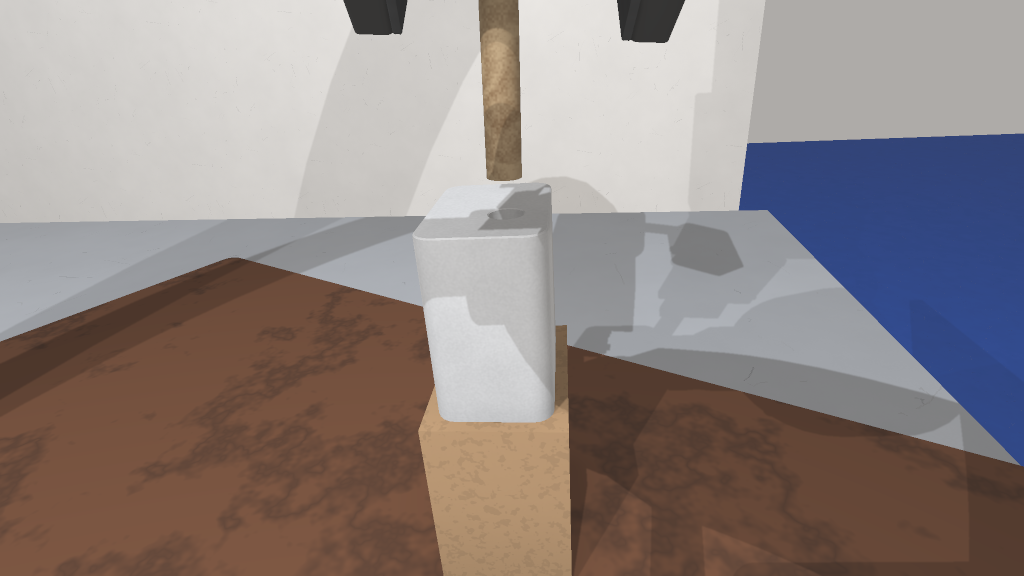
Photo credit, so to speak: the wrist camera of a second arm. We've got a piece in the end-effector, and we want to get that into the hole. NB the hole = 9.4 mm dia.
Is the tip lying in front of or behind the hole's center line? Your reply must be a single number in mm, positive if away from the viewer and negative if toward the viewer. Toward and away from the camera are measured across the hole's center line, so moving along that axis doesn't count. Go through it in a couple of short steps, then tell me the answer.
Tip at (504, 177), hole at (506, 213)
Gap along the axis ≈ 9.6 mm
Pushed straight in, it lands at (506, 214)
Its miss has a component of 0.7 px toward the viewer
Scale that way ≈ 1.15 px/mm
Offset = 0.7 / 1.15 = 0.6 mm
=> -0.6
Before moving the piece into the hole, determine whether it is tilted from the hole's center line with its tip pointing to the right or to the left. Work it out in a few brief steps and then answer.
Tip at (504, 177)
30 mm back along its center line: (499, 44)
If it were straight, that would be at (495, 44)
The difference has a component of 4.7 px to the right
At about 4.43 px/mm, that's 4.7 / 4.43 = 1.1 mm
Its upper end leans asin(1.1 / 30) = 2° that way, so its tip points to the left
=> left
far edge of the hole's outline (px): (505, 208)
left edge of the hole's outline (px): (488, 214)
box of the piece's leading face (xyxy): [486, 173, 521, 181]
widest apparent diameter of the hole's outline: 36 px
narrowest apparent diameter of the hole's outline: 11 px
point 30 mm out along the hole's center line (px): (497, 89)
